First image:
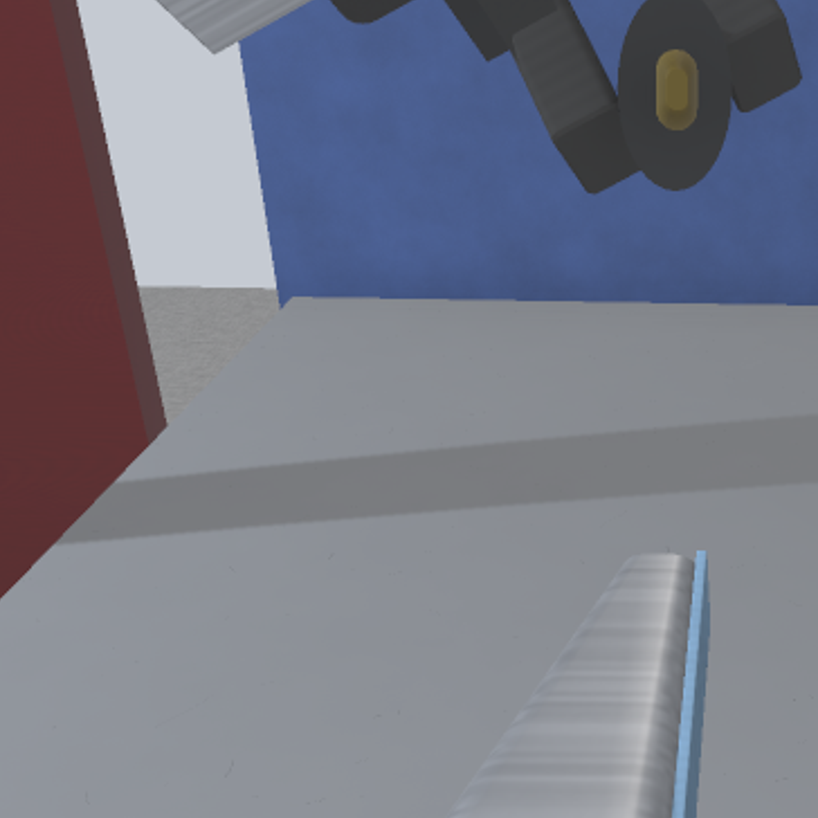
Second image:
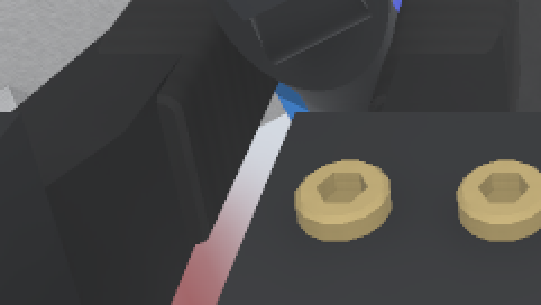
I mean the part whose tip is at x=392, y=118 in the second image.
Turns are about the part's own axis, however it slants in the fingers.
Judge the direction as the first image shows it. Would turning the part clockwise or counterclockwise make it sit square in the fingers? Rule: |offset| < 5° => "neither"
counterclockwise
